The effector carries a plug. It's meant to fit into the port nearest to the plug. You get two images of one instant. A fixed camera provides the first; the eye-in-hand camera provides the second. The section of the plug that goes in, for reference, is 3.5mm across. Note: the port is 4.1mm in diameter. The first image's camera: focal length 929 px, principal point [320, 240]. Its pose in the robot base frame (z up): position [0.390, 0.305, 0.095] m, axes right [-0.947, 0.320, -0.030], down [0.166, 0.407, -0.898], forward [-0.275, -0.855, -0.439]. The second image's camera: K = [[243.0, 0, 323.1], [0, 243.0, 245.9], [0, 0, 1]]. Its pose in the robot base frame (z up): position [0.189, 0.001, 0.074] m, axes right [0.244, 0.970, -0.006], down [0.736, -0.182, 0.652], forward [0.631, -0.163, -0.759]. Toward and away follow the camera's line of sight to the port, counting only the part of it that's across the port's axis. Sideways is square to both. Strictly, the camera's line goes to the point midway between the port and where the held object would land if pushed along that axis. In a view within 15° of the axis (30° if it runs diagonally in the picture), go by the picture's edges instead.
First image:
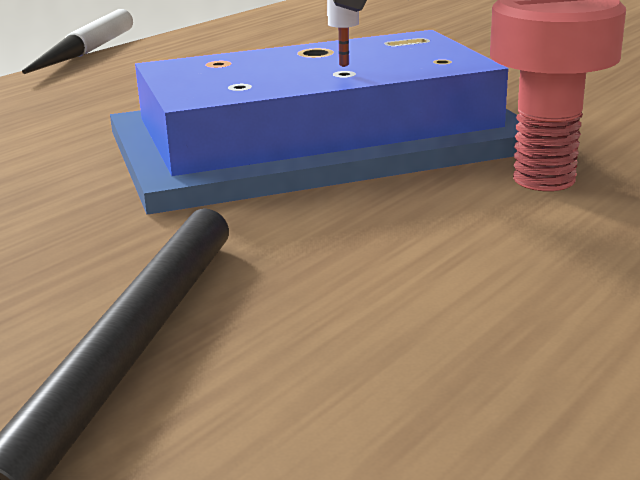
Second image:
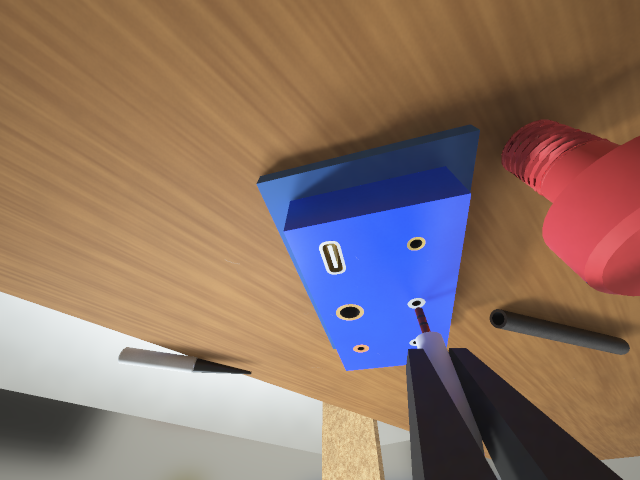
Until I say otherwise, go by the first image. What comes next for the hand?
It's lined up and straight, so slide it straight in.
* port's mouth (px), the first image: [344, 74]
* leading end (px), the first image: [344, 65]
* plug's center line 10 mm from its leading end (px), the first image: [343, 36]
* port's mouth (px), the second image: [416, 303]
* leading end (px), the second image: [418, 308]
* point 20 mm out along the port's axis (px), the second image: [431, 345]
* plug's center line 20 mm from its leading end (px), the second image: [433, 353]
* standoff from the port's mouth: 2.9 mm
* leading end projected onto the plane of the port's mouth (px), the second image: [416, 303]
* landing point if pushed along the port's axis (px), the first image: [344, 74]
